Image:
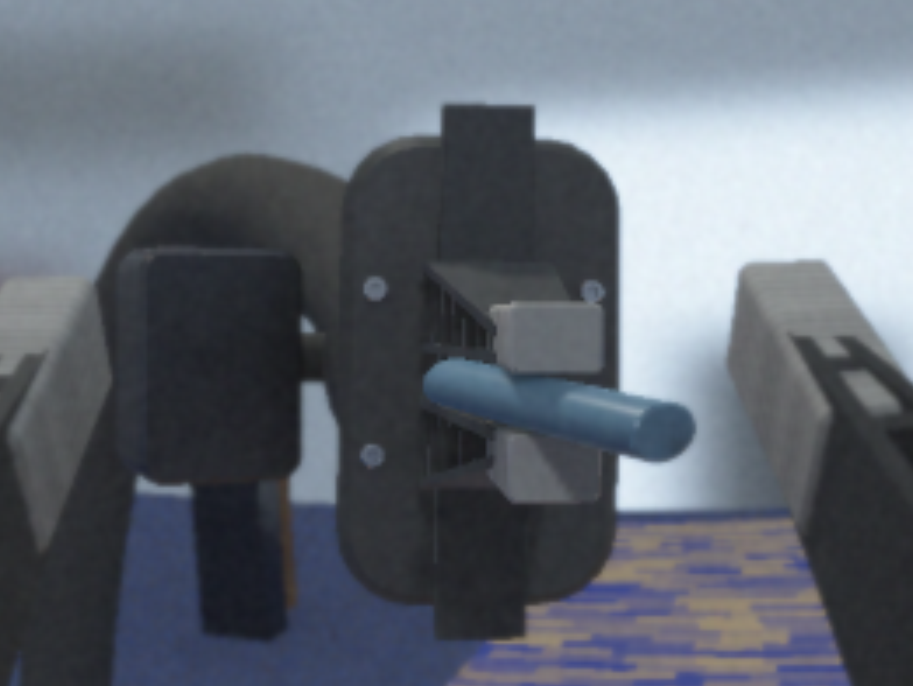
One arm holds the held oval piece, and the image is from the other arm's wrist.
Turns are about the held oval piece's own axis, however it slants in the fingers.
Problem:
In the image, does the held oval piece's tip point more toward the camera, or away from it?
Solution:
Toward
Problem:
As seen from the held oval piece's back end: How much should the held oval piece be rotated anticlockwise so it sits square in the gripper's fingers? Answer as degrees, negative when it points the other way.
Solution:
5
